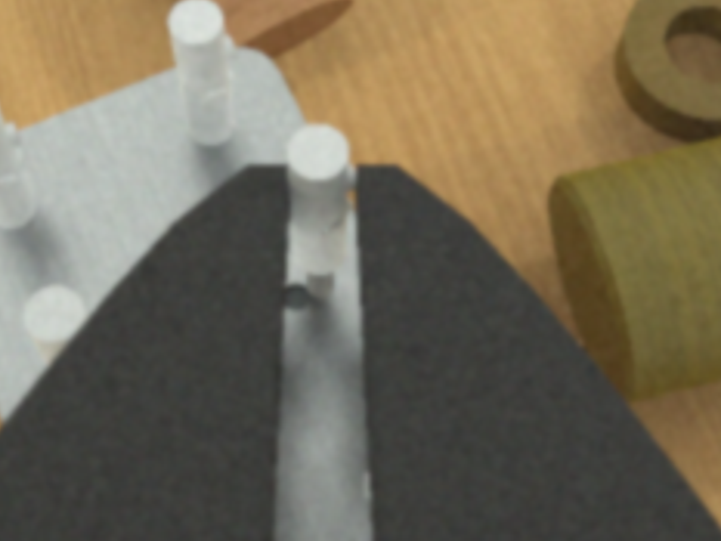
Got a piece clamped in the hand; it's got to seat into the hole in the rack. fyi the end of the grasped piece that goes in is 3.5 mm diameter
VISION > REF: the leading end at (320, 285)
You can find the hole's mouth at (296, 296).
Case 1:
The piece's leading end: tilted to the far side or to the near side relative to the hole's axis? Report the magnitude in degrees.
0 degrees

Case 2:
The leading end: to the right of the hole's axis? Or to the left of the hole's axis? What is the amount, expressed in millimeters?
right, 3.0 mm

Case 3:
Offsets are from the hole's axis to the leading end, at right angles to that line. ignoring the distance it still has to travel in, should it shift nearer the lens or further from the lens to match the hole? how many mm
nearer the lens, 0.8 mm

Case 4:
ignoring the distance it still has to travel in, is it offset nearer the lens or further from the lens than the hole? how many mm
further from the lens, 0.8 mm
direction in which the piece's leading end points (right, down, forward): [0.01, 0.44, 0.90]
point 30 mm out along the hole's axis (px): (292, 195)
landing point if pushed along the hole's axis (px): (320, 289)
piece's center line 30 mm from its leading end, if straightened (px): (320, 181)
